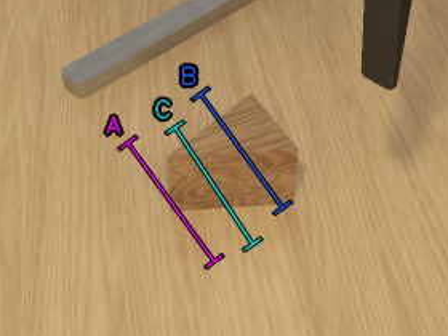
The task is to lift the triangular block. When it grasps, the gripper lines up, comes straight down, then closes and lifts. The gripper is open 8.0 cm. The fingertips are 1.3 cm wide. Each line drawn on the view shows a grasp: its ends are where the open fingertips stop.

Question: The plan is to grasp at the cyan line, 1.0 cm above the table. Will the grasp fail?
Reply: No
